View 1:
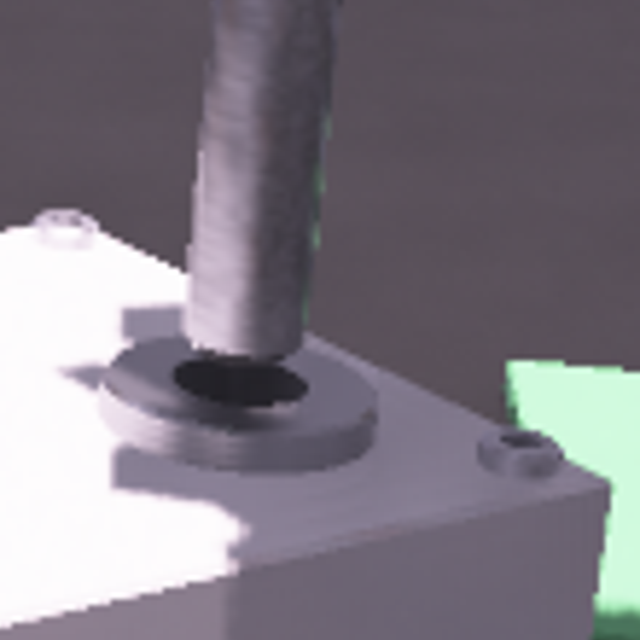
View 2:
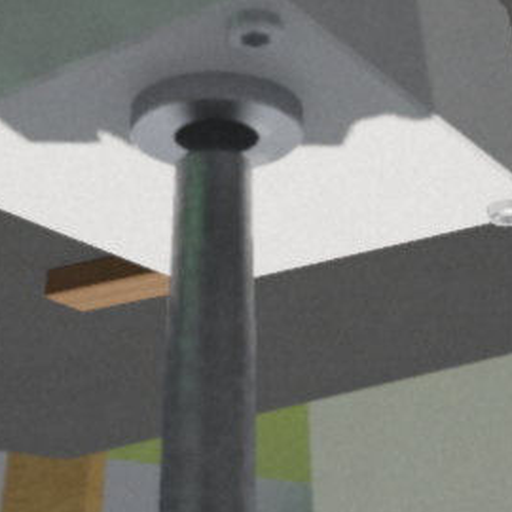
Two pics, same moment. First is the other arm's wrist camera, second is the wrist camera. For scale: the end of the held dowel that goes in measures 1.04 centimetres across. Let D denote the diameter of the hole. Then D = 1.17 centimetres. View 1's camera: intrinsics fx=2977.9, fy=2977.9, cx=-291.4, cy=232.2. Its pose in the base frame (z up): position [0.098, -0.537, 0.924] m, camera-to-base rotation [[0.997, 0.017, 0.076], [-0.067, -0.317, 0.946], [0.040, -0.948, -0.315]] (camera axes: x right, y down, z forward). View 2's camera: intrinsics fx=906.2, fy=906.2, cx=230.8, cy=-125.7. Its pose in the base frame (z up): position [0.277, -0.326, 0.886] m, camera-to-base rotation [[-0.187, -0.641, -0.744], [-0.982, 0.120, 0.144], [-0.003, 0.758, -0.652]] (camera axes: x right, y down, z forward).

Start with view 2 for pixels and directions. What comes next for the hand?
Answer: It's lined up and straight, so guide it straight in.
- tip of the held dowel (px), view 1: (241, 352)
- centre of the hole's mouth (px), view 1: (239, 381)
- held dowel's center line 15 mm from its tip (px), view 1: (258, 185)
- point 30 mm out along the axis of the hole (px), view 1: (274, 42)
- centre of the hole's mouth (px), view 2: (216, 137)
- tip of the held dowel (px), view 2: (213, 155)
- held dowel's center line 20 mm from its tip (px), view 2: (211, 316)
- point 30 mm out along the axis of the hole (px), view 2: (212, 388)
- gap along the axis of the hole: 2.5 mm
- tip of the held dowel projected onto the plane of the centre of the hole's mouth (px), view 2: (214, 137)
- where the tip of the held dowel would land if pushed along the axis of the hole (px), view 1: (239, 379)
